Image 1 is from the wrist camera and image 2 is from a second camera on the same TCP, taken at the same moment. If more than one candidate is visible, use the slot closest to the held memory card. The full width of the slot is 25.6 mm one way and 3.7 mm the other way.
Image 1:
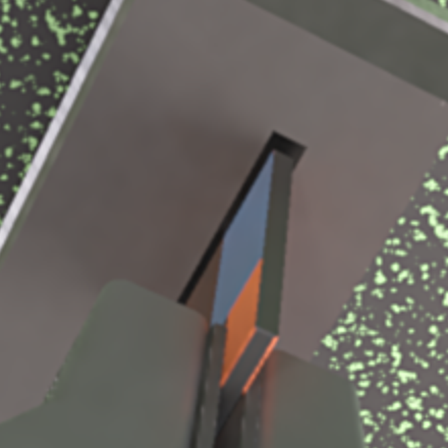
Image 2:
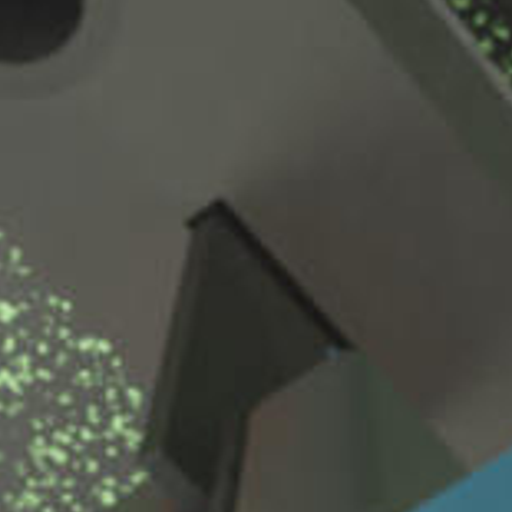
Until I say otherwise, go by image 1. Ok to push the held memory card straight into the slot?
Yes. It's lined up and straight, so guide it straight in.
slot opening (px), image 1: (230, 243)
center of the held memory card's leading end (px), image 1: (227, 251)
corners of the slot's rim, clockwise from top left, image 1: (273, 130), (307, 147), (191, 347), (158, 333)
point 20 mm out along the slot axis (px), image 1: (215, 352)
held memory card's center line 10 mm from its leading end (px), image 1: (220, 304)
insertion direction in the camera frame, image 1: [-0.01, -0.52, 0.85]
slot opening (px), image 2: (311, 332)
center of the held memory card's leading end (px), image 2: (307, 336)
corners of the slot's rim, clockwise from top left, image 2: (182, 222), (220, 195), (432, 435), (395, 459)
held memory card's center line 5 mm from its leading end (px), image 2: (303, 370)
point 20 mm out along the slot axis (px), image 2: (292, 476)
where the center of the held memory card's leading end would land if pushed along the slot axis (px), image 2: (308, 328)
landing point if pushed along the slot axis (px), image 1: (228, 245)
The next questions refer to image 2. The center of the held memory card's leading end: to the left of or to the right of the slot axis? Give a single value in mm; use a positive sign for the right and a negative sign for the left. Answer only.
-0.2
